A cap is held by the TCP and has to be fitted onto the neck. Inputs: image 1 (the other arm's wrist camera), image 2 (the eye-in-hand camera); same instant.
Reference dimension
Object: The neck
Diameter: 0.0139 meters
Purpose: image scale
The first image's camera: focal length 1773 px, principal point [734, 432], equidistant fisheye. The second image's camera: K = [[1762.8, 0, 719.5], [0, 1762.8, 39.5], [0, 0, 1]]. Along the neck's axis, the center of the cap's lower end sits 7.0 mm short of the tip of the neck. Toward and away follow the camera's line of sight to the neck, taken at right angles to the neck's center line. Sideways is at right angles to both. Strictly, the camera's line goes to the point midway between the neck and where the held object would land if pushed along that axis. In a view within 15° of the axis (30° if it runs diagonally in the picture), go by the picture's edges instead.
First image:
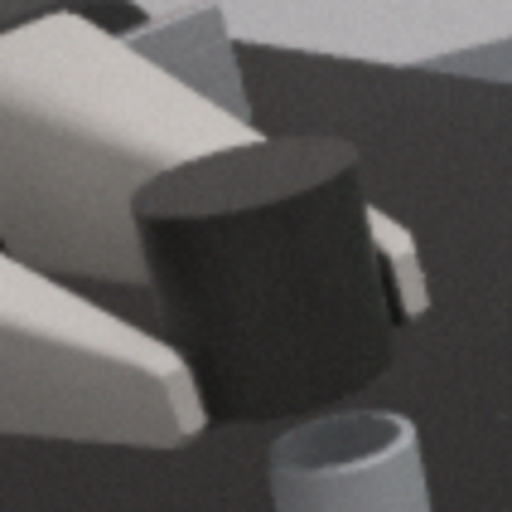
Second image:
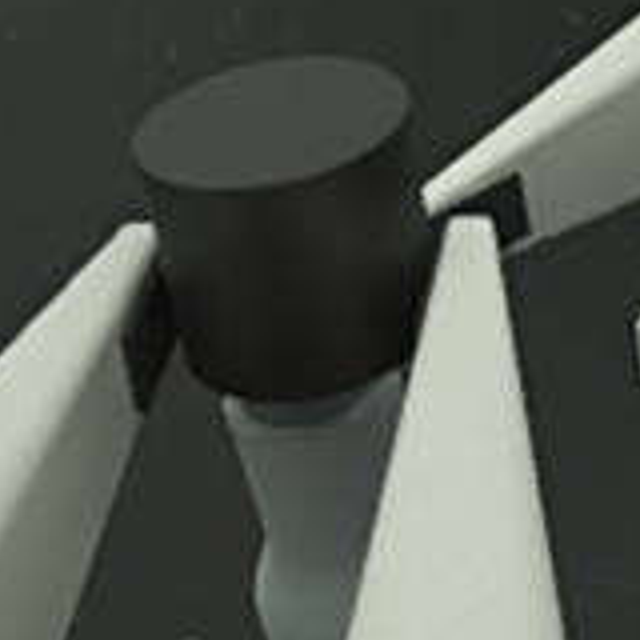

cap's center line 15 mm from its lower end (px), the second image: [281, 160]

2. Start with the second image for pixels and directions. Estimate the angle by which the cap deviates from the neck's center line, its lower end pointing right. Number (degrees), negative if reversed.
-3
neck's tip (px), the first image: [339, 440]

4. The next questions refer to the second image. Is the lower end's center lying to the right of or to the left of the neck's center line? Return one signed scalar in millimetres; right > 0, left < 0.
1.6

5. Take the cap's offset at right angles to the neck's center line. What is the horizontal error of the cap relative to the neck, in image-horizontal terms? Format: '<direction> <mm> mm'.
right 1.6 mm
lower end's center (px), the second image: [316, 326]
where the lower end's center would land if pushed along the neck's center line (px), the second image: [336, 396]
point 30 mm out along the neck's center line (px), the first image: [278, 115]
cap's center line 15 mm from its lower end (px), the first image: [251, 214]
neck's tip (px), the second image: [310, 381]
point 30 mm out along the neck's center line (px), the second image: [215, 60]
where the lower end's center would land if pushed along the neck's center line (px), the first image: [302, 444]
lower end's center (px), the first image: [287, 372]

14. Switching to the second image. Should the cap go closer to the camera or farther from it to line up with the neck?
Farther

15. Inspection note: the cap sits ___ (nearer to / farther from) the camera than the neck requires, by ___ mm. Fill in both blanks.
Nearer to, 3.1 mm

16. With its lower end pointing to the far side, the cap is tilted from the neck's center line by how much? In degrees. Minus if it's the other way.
-1

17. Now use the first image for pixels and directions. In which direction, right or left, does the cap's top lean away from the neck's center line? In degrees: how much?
left, 2°

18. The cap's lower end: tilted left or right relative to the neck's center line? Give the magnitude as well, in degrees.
right, 2°
